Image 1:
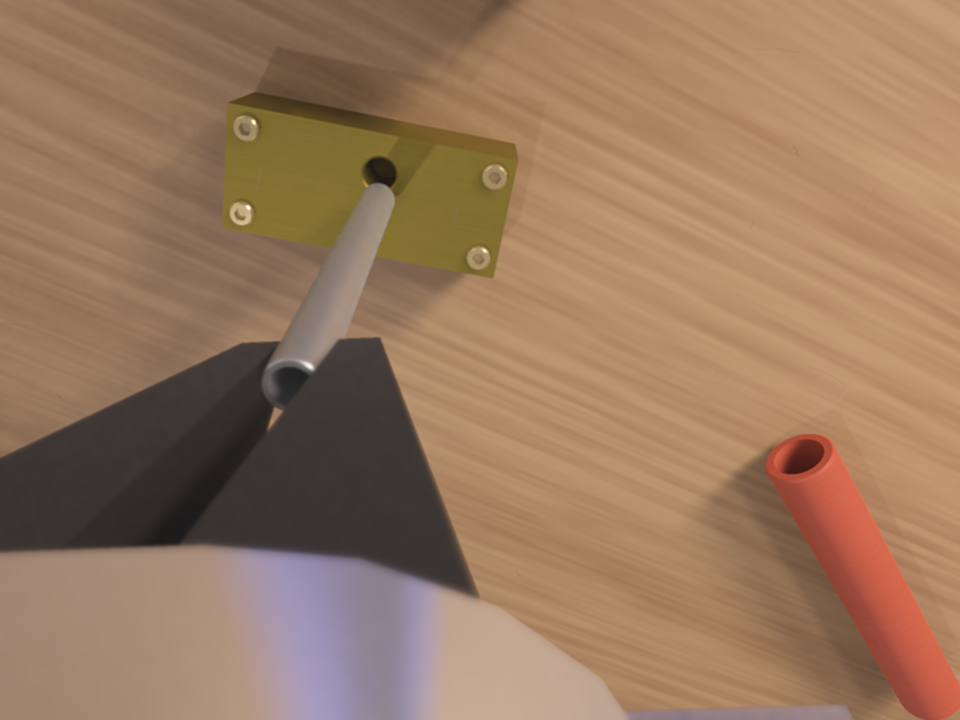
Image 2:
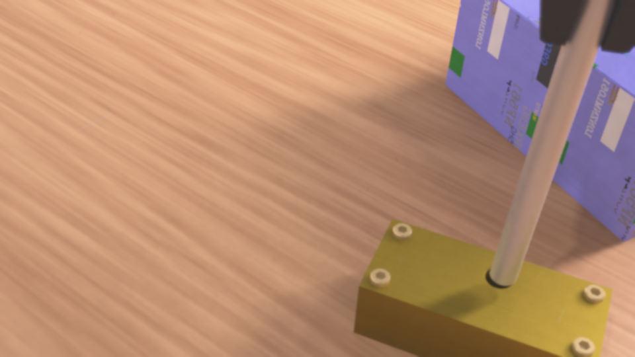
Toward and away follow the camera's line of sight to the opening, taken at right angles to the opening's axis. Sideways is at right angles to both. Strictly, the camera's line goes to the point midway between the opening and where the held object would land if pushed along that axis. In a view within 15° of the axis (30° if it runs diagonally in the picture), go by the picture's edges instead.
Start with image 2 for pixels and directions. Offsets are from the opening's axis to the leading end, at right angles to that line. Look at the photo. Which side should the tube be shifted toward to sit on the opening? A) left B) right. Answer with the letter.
A

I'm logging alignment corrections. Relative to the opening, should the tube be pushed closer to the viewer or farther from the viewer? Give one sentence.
It should be pushed farther from the viewer.

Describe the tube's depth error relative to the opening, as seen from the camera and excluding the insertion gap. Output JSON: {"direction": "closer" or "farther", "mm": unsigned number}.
{"direction": "closer", "mm": 5.0}
